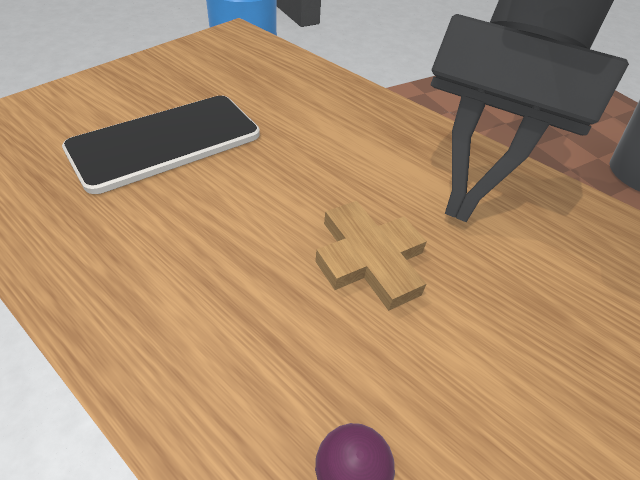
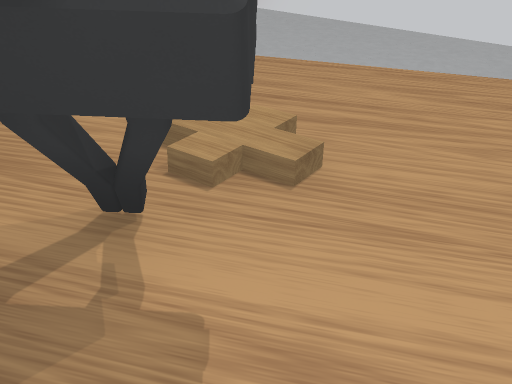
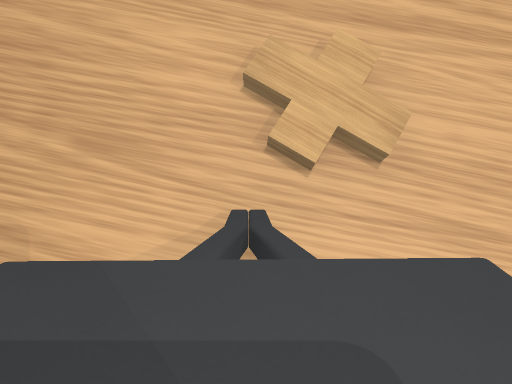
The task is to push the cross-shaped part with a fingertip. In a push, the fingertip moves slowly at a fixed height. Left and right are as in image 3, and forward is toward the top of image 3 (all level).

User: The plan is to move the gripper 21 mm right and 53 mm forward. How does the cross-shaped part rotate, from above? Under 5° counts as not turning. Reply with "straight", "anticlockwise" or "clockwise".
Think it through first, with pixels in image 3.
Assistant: The push goes from (248, 221) to (291, 115).
In image 3, it goes mostly up.
The center of mass is at (324, 98).
The push's line passes left of the center of mass.
Pushing up, left of the center of mass, turns it clockwise.
Answer: clockwise

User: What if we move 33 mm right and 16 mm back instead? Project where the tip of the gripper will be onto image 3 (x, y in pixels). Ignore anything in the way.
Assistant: (321, 256)
